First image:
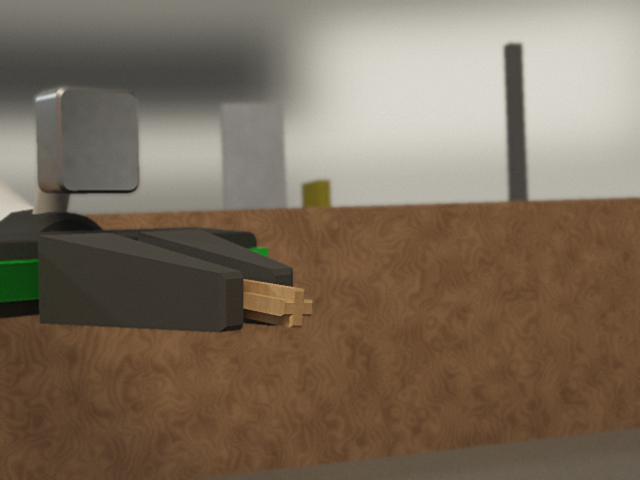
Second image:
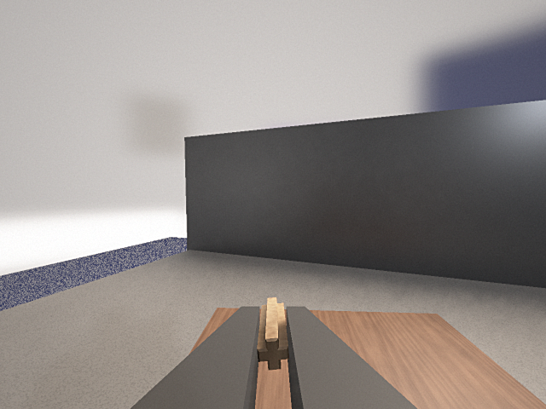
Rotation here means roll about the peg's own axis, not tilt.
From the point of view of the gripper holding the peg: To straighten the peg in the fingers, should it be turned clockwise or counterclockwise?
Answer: clockwise
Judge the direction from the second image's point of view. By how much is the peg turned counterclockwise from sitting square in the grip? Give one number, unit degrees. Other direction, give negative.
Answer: 5
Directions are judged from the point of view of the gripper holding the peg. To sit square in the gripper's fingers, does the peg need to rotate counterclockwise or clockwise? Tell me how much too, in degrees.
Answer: clockwise, 5°
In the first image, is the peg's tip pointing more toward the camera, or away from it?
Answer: toward
